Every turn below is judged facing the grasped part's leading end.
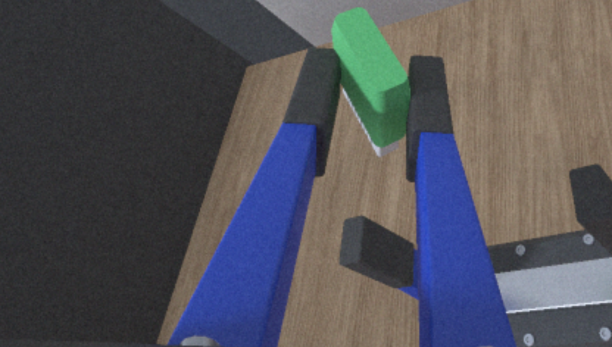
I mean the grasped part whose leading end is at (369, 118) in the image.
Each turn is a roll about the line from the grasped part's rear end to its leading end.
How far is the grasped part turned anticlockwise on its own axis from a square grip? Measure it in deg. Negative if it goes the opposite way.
-31
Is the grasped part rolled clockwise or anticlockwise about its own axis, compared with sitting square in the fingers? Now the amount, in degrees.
clockwise, 31°
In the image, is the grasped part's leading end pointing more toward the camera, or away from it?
away
